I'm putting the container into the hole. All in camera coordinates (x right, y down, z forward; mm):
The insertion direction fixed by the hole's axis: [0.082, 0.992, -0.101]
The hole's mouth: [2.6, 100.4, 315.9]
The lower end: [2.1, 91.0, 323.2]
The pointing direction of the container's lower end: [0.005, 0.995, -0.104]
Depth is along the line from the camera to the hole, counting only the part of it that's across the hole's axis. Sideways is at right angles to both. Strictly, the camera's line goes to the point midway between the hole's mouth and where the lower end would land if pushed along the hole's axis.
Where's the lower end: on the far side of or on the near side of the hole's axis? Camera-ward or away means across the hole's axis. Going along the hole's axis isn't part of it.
Far side
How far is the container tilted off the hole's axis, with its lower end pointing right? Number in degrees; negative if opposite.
-4
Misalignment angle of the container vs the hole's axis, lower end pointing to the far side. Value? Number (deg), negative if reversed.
0
